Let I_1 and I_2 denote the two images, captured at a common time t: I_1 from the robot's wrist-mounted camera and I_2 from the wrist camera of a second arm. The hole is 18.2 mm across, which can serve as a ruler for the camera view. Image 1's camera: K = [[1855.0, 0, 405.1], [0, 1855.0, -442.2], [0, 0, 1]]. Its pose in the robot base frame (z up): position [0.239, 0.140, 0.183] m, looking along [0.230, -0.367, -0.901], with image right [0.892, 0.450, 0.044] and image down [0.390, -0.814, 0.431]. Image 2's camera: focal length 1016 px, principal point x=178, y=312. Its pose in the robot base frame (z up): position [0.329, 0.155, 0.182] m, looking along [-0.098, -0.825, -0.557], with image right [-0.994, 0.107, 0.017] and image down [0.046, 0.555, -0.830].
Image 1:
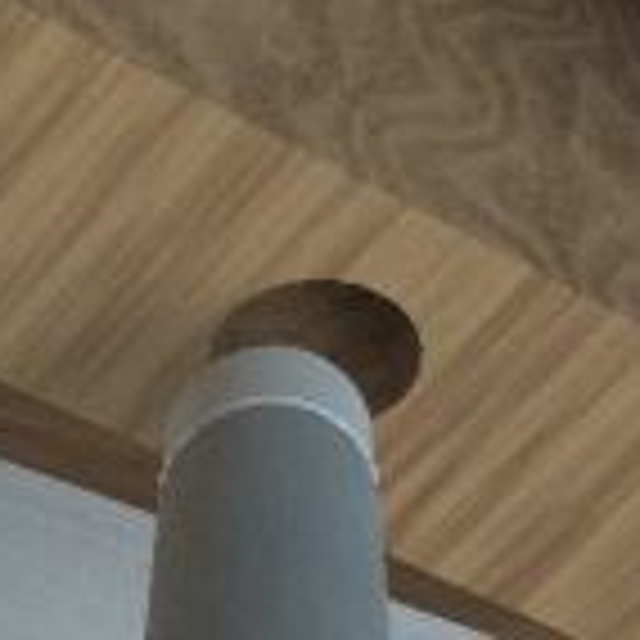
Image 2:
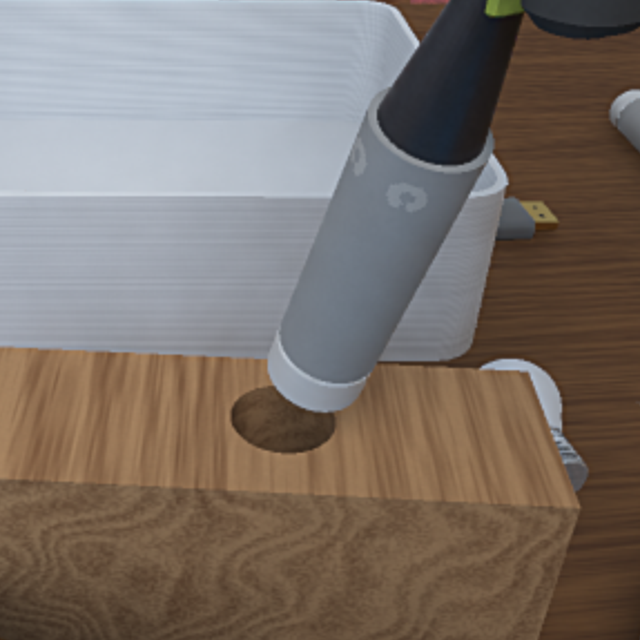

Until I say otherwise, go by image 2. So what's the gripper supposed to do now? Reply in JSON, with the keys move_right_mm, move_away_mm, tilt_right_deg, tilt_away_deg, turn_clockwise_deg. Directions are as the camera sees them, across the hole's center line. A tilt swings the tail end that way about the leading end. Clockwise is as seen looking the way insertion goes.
{"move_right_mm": -4.4, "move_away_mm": -0.8, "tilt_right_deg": -11, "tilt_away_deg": 16, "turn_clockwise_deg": 0}
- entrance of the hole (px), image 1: x=316, y=357
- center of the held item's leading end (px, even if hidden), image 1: x=268, y=436
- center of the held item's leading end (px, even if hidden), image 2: x=313, y=373
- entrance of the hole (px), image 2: x=283, y=418
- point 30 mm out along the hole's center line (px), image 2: x=297, y=269
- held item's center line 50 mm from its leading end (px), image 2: x=418, y=152
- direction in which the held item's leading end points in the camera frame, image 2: [-0.17, 0.62, 0.77]
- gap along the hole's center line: 10 mm
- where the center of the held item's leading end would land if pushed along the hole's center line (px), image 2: x=308, y=418
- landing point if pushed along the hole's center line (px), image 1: x=271, y=339
